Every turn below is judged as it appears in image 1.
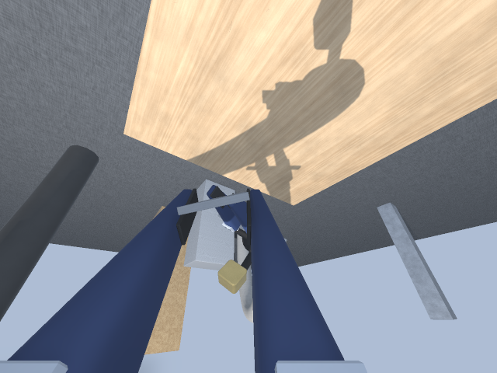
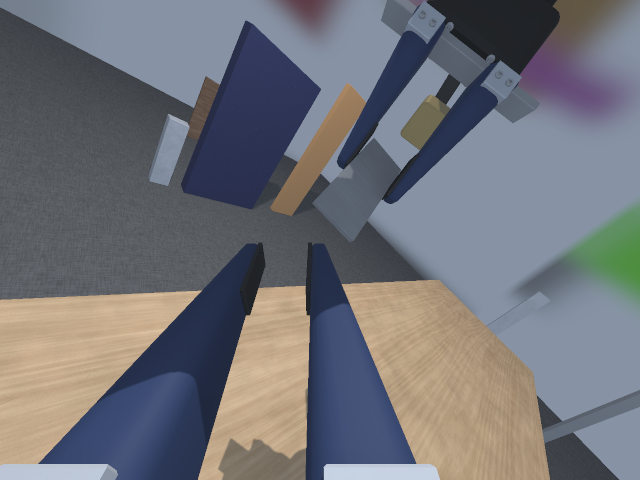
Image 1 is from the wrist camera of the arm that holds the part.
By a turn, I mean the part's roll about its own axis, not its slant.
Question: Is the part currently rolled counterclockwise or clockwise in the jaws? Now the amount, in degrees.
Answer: 12.1° counterclockwise
